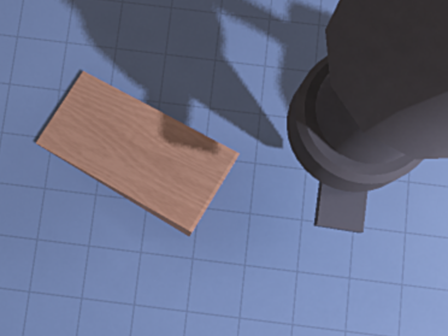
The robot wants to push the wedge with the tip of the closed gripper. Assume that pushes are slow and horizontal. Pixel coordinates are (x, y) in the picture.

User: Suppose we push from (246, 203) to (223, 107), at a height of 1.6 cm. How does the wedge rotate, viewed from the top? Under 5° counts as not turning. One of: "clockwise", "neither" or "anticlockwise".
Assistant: anticlockwise
